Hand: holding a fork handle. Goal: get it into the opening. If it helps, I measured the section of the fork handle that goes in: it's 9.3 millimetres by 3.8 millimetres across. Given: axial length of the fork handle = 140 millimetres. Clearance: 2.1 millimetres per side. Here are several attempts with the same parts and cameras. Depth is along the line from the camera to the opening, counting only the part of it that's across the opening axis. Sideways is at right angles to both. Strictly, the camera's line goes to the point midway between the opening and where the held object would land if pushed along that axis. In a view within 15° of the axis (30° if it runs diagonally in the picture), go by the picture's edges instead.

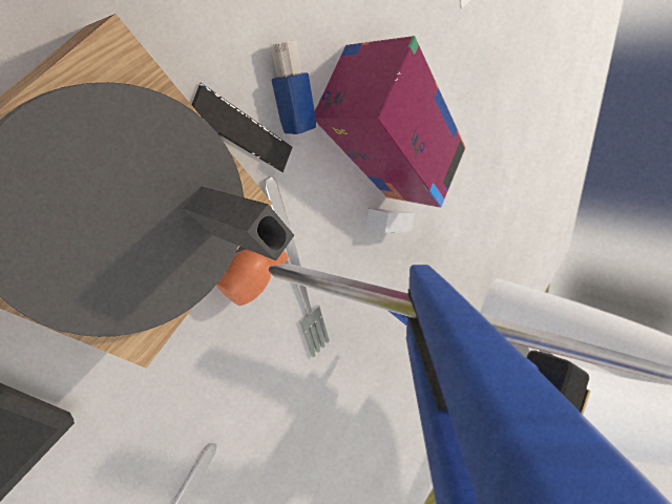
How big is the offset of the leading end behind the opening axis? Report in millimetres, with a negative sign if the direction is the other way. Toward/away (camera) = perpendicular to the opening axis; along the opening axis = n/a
4.7
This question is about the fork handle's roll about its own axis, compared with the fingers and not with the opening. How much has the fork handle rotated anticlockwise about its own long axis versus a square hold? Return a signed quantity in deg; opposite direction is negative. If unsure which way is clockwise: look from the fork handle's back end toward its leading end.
-7
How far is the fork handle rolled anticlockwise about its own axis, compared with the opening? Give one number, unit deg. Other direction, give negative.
40
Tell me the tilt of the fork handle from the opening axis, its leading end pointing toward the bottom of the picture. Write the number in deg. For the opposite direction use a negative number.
6
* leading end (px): (274, 268)
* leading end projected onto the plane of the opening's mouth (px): (270, 266)
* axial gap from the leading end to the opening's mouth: 2.1 mm

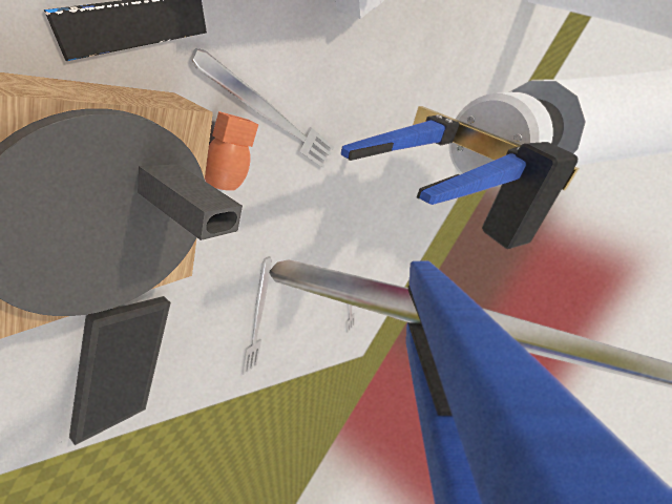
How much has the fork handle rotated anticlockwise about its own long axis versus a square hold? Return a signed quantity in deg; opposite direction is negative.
28
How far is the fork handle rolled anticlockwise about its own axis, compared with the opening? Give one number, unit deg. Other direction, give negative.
28
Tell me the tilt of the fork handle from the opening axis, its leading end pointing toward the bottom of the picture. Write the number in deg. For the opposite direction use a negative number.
15
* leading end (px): (274, 268)
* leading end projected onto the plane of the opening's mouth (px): (218, 228)
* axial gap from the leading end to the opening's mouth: 28.7 mm

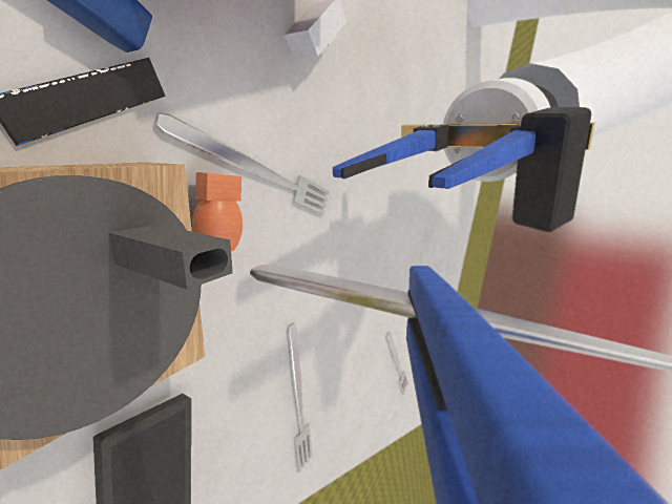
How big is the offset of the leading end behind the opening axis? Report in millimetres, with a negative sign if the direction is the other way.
9.5
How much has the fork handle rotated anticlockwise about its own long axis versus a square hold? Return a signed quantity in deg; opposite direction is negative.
0
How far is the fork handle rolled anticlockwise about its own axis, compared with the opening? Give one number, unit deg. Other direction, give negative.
0
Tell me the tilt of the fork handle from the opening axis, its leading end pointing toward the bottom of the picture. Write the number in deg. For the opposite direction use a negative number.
2
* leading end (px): (256, 270)
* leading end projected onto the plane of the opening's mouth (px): (234, 264)
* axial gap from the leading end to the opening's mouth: 9.5 mm

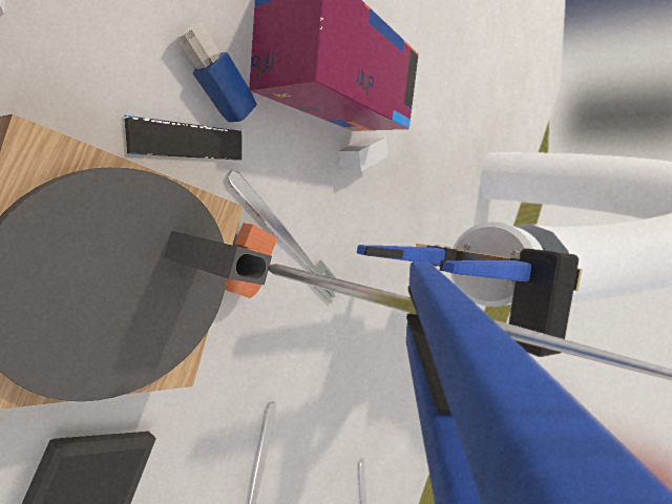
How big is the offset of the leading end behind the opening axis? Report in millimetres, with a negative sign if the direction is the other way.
-1.0
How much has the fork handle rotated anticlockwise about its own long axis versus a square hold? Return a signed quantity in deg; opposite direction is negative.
-25
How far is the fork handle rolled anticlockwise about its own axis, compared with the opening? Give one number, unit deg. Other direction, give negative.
0
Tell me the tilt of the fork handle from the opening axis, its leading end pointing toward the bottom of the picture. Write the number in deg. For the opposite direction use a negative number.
0
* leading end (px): (273, 268)
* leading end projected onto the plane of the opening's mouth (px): (250, 262)
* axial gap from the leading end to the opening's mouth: 11.3 mm

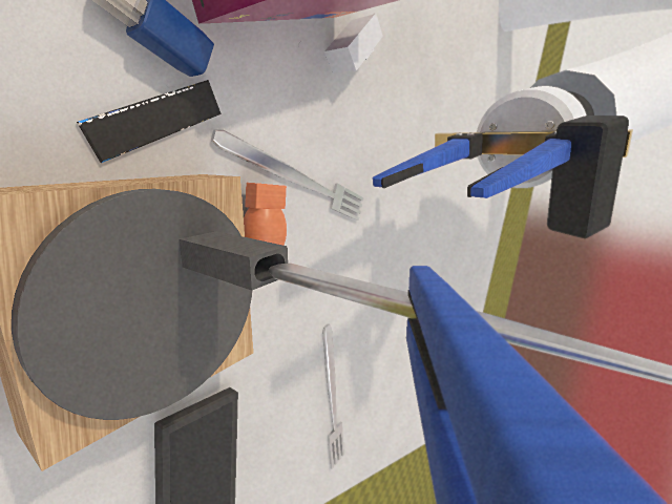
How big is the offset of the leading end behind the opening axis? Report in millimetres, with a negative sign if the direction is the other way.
0.0
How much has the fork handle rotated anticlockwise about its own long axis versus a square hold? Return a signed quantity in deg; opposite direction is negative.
0
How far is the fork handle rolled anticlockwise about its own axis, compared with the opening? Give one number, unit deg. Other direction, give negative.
0
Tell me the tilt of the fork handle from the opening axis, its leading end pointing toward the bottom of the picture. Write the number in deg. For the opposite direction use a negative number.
0
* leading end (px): (274, 268)
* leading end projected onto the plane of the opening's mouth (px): (270, 267)
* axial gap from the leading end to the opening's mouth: 2.1 mm

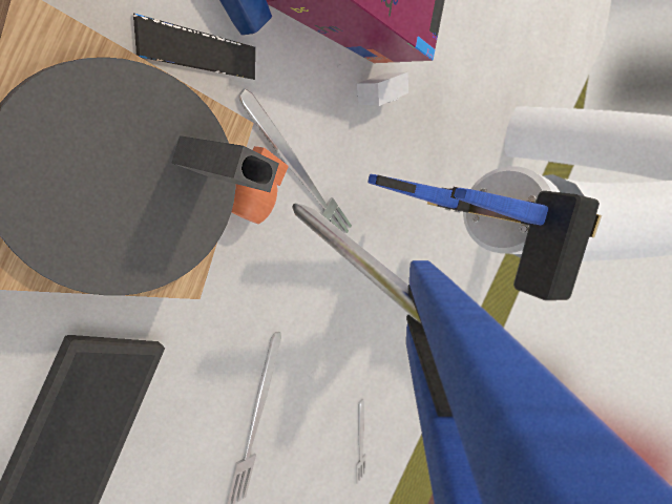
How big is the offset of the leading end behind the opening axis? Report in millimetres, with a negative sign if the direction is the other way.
4.1
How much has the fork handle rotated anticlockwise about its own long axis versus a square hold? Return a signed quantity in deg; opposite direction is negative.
-18
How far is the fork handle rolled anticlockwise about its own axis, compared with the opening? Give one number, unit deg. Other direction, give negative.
5
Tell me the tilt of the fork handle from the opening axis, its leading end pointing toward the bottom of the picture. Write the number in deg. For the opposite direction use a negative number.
-18
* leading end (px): (298, 206)
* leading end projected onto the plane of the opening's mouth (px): (261, 196)
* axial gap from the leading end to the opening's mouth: 18.6 mm

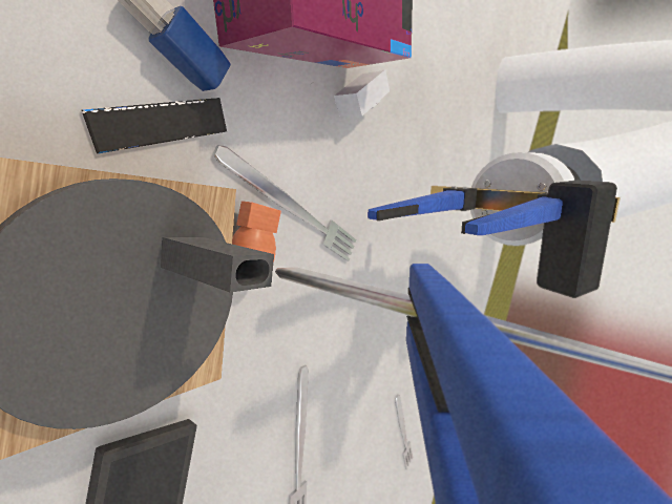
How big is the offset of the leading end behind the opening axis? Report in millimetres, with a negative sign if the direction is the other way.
10.6
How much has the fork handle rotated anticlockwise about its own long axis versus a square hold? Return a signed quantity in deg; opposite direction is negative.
-13
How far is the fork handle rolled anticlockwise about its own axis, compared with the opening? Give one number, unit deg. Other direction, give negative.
-1
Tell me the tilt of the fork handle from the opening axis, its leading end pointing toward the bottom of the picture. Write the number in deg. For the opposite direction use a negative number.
0
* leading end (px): (281, 270)
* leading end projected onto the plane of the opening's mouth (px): (278, 270)
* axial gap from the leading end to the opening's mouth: 1.5 mm

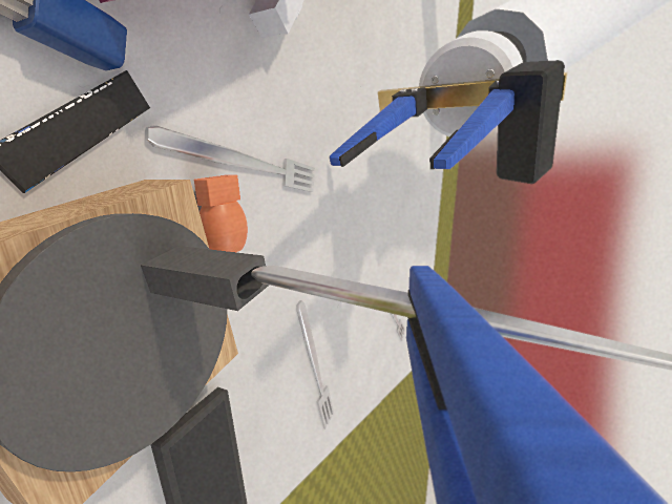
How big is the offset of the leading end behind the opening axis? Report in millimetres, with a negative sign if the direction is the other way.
-2.3
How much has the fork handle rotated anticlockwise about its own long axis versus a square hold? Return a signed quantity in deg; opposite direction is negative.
0
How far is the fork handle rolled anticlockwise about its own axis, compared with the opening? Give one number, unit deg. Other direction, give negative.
-10
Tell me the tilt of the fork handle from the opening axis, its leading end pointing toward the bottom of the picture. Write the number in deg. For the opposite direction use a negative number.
-3
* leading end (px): (257, 271)
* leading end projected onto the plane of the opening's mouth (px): (248, 270)
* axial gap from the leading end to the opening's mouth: 3.4 mm
